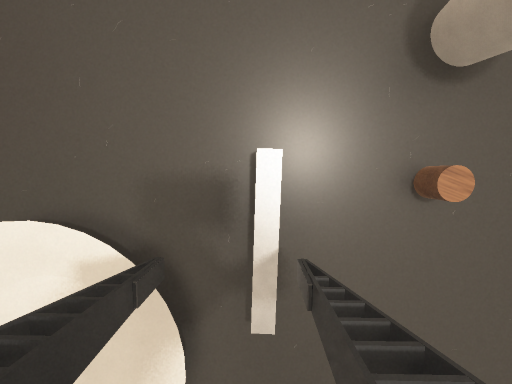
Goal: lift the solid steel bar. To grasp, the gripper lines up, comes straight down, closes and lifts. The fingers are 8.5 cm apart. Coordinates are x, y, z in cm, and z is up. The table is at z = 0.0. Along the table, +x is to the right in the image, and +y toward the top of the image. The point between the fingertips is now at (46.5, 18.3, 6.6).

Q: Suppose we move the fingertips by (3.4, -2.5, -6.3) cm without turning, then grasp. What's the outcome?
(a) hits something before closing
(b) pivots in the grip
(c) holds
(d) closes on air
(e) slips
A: c

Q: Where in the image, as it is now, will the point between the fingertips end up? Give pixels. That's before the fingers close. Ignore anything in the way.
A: (276, 267)

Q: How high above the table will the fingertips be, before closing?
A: 0.2 cm

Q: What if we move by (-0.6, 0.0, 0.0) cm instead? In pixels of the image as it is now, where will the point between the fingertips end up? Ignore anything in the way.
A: (221, 268)

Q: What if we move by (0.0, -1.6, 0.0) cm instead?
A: (230, 292)

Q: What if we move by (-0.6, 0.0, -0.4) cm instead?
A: (222, 266)

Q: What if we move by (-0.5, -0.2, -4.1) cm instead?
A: (230, 250)

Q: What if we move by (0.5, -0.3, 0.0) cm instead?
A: (238, 273)

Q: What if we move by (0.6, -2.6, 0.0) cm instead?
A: (240, 306)
